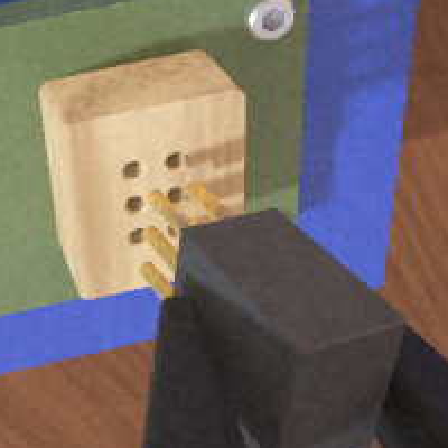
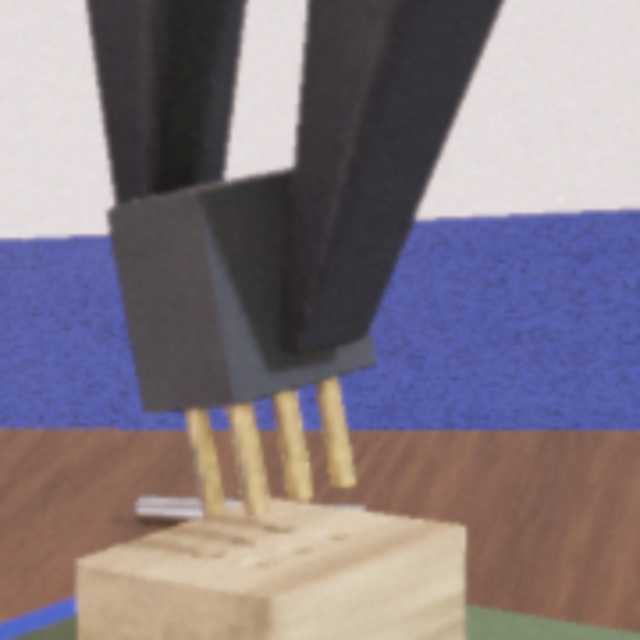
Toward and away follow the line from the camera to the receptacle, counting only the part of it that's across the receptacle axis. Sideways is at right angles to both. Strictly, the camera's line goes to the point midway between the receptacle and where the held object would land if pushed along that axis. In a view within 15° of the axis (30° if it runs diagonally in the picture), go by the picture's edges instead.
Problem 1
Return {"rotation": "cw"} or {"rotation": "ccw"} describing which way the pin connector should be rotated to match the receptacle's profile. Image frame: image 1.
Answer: {"rotation": "ccw"}

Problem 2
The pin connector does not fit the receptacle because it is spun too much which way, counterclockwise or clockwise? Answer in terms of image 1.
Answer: clockwise

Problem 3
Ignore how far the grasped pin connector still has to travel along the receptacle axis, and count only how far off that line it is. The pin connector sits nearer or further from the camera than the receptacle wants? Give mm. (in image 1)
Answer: Further, 1.3 mm.

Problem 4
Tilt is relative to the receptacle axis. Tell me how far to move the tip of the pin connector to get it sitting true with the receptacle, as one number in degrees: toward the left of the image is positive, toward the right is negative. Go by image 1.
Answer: -10.2°

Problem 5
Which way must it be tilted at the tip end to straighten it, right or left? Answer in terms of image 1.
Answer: right
